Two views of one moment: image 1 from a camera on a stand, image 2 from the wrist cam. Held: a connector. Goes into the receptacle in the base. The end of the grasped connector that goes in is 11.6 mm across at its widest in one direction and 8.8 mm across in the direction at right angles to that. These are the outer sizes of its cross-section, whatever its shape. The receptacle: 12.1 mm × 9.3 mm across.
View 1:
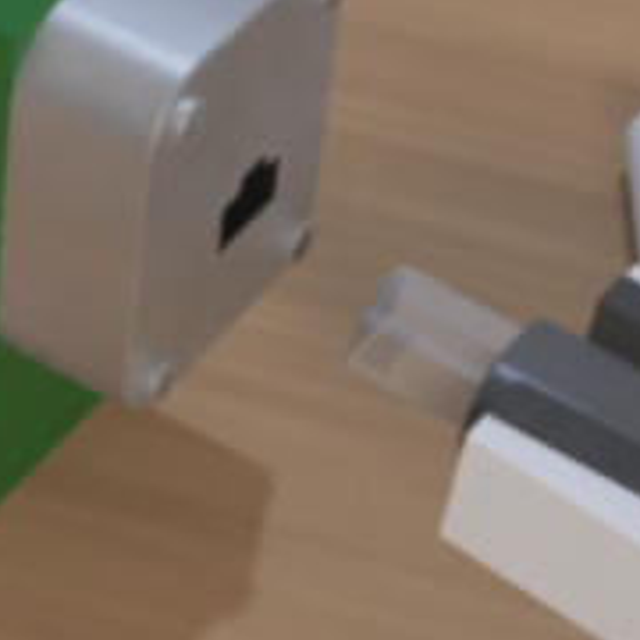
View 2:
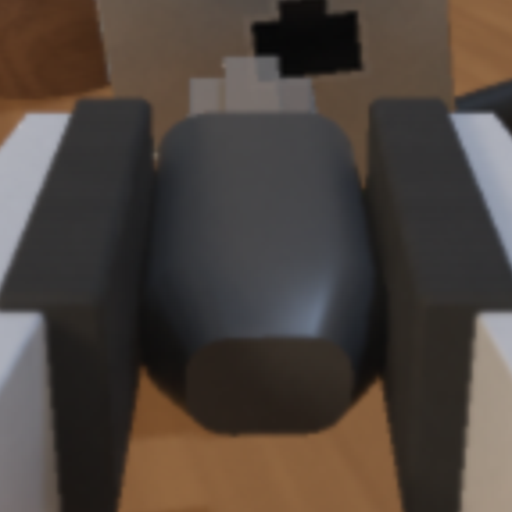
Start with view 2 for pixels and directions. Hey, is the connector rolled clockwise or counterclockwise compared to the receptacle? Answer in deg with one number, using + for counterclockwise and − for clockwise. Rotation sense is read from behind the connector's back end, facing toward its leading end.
-6.9
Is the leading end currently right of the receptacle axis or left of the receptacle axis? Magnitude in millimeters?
left, 6 mm
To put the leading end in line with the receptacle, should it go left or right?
right
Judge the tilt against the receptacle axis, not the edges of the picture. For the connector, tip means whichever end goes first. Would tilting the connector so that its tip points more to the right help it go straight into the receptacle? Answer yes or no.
yes
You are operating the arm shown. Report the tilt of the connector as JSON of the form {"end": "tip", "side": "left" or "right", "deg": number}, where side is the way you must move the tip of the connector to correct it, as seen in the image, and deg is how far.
{"end": "tip", "side": "right", "deg": 1.8}
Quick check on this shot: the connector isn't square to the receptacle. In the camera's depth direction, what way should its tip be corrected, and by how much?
Away from the camera, 4.8°
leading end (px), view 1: [376, 314]
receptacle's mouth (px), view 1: [248, 203]
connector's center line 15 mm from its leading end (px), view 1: [499, 382]
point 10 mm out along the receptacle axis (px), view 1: [327, 242]
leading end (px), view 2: [250, 108]
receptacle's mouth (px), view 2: [307, 46]
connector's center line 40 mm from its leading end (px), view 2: [265, 332]
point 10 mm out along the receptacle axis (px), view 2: [310, 71]
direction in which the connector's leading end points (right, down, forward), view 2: [-0.03, -0.45, 0.89]
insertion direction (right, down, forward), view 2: [0.00, -0.38, 0.93]
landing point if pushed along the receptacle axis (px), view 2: [252, 54]
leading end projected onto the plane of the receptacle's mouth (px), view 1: [217, 235]
